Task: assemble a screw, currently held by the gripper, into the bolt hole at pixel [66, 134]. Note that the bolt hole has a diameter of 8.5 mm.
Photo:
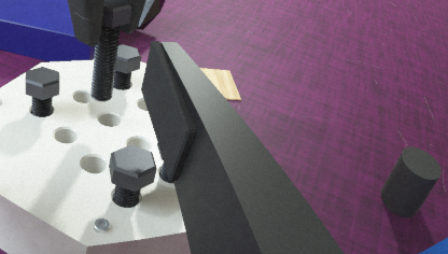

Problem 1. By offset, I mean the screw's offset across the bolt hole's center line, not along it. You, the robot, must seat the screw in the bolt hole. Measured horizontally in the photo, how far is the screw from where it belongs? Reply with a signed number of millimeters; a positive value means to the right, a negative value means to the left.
+11.3 mm

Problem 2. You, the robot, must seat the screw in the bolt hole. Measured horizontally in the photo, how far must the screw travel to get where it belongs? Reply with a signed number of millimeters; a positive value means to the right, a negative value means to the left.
-11.3 mm

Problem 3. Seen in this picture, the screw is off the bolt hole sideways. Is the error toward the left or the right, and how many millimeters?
Toward the right, 11.3 mm

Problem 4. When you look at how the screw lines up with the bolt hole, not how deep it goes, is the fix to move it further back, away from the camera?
No

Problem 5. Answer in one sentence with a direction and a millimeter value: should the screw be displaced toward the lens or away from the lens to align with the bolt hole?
It should be displaced 9.3 mm toward the lens.

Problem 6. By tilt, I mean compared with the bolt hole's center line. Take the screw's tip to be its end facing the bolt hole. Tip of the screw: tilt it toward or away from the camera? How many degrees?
Toward, 3°

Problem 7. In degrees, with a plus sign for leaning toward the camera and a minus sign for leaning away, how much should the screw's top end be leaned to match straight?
-3°
